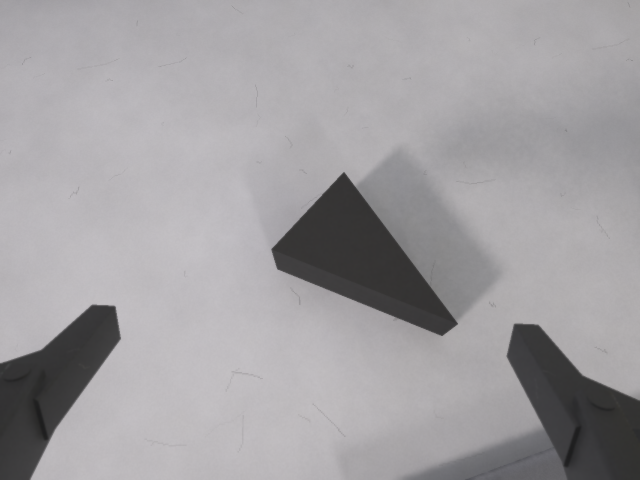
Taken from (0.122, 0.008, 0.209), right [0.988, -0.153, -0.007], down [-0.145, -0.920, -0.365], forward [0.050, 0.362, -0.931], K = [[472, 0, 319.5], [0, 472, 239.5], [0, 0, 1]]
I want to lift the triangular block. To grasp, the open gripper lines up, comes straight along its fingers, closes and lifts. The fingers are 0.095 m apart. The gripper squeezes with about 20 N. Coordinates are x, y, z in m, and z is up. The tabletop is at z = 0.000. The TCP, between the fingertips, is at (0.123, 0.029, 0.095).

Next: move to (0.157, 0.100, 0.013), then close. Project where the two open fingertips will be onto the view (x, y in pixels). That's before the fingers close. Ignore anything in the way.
(264, 197) and (470, 205)

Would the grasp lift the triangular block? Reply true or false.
false
